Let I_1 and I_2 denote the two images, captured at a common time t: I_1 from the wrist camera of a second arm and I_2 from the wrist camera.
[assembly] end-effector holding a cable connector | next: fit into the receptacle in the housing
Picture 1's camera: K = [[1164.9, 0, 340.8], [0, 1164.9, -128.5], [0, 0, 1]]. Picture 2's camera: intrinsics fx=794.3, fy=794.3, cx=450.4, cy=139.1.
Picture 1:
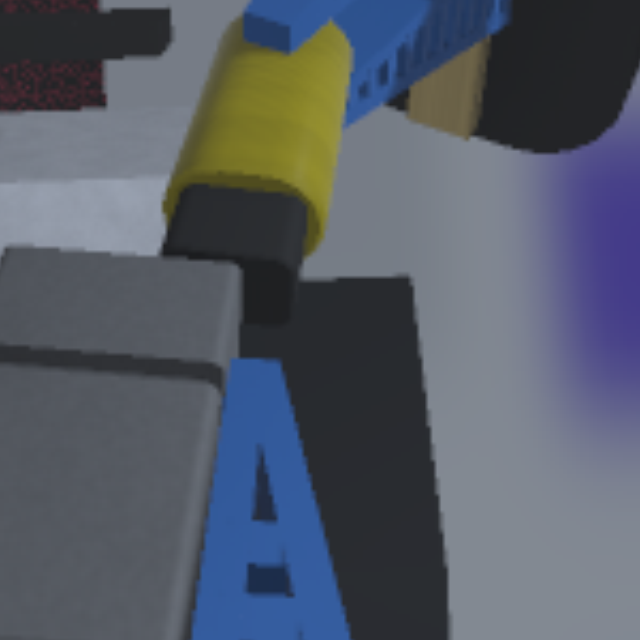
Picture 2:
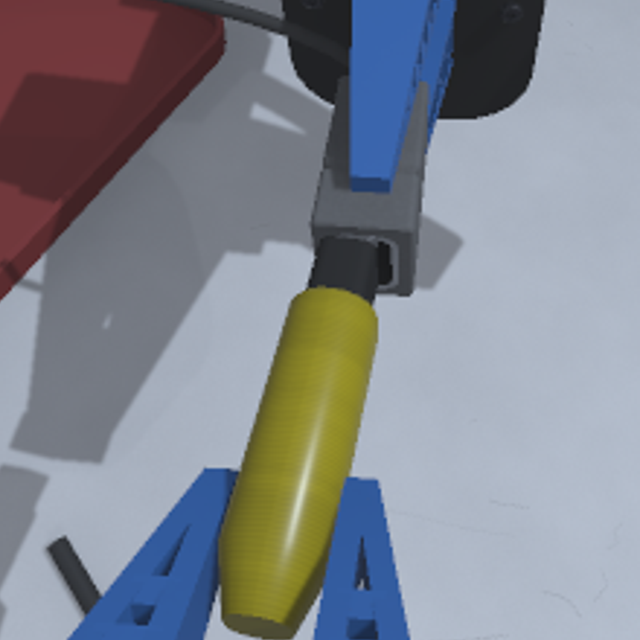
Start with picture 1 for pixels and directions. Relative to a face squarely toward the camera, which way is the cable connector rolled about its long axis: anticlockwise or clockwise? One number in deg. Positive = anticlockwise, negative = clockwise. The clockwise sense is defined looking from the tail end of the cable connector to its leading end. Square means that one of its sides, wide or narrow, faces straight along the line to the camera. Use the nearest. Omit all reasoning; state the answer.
-10

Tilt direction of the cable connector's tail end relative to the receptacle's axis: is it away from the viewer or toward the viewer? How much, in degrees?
Away, 4°

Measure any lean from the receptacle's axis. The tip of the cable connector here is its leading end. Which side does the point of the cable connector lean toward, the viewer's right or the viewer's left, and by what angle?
The viewer's left, 3°

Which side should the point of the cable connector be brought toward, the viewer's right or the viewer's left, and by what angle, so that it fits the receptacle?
The viewer's right, 3°

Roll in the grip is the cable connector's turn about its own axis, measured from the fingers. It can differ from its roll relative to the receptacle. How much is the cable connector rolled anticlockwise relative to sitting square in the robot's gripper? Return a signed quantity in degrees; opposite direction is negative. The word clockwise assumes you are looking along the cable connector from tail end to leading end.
0
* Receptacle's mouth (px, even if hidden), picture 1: (124, 316)
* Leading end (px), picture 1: (225, 288)
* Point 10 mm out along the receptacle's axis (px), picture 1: (149, 225)
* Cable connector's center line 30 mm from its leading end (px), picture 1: (277, 88)
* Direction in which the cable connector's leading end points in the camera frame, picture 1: [-0.09, 0.38, -0.92]
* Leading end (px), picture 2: (349, 262)
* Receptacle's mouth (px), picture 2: (364, 262)
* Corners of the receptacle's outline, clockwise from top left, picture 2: (333, 237), (391, 241), (392, 286), (339, 282)
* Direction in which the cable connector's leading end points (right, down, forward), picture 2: [0.12, -0.71, 0.69]
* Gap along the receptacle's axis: 4.7 mm
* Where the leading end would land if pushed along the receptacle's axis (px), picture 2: (354, 233)
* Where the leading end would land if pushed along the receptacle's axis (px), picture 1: (217, 334)
